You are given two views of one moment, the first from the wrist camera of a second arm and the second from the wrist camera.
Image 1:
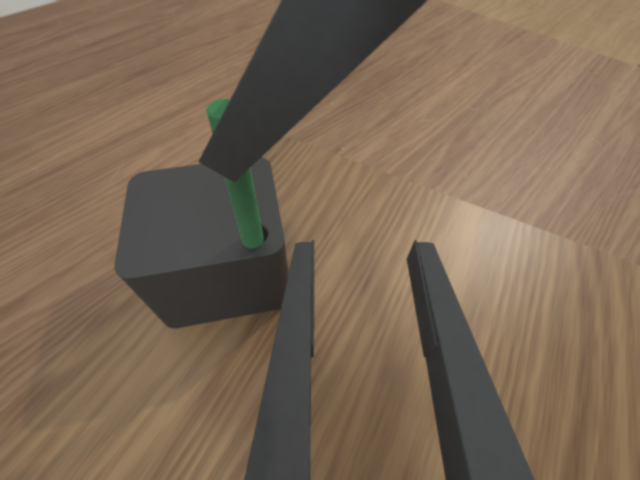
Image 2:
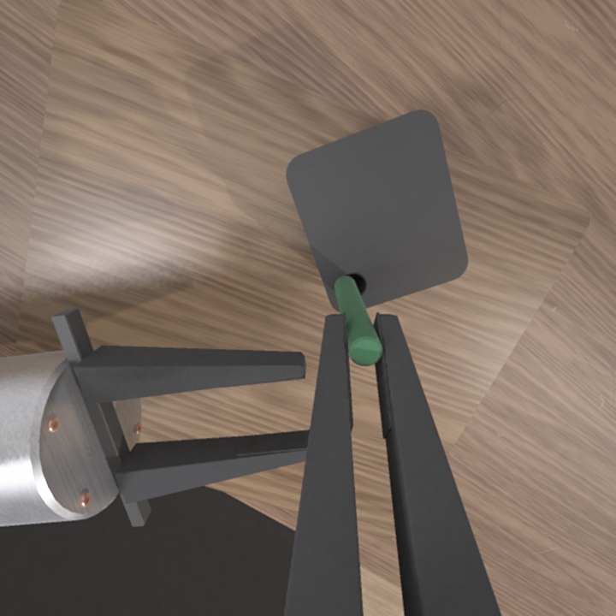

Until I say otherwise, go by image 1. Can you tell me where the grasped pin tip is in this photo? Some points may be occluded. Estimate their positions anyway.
[253, 240]
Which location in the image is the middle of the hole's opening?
[255, 233]
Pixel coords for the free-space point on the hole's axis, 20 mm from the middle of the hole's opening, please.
[247, 202]
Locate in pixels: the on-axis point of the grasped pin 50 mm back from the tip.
[230, 142]
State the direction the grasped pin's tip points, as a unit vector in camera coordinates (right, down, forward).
[-0.02, 0.60, 0.80]
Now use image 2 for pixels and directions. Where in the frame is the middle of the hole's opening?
[353, 285]
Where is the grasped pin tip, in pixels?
[344, 285]
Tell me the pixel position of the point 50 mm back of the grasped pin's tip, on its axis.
[360, 334]
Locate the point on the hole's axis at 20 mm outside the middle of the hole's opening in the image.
[358, 300]
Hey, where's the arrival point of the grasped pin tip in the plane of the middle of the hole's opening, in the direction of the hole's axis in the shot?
[344, 285]
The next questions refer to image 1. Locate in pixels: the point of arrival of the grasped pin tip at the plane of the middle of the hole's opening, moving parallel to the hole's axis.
[253, 240]
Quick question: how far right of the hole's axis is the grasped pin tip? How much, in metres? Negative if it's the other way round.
-0.0016
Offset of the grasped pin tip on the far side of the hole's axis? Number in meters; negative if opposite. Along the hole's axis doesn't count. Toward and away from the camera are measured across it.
-0.0032
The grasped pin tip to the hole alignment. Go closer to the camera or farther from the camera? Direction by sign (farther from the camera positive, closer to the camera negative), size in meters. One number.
0.0032
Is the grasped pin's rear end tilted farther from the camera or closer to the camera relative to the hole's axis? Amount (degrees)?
0°
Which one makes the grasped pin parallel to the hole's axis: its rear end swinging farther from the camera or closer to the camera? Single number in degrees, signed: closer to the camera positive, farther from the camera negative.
0
